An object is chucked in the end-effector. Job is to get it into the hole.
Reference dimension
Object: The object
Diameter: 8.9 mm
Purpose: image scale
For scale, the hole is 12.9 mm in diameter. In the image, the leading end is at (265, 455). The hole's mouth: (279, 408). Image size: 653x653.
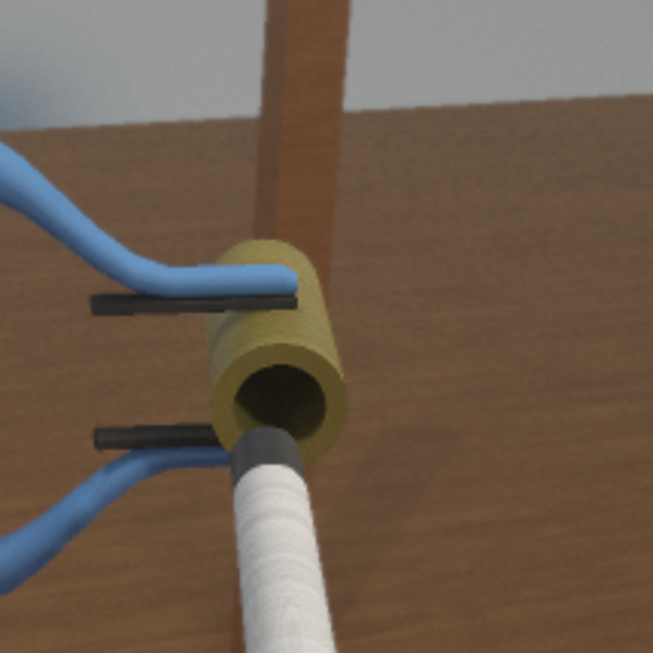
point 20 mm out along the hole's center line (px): (289, 470)
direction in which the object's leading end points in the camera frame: [0.01, -0.48, 0.88]
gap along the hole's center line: 19 mm
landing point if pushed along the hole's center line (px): (257, 396)

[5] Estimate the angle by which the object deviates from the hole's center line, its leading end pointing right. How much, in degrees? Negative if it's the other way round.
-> 0

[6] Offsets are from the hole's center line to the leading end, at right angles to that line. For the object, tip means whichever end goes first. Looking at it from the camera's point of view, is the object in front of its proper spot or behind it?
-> front

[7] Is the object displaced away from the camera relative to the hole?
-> No

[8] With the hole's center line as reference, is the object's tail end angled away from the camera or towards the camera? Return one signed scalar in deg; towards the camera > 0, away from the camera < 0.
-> 0

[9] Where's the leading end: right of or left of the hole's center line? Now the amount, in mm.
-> left, 3 mm
